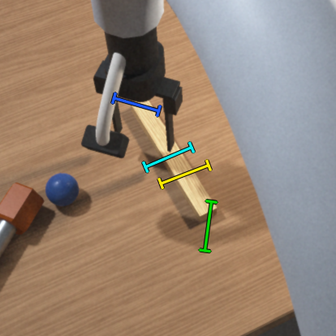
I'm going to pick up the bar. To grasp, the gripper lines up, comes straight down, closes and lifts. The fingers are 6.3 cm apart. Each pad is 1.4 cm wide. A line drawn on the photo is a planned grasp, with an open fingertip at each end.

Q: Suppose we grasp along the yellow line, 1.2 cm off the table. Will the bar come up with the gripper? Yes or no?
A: Yes
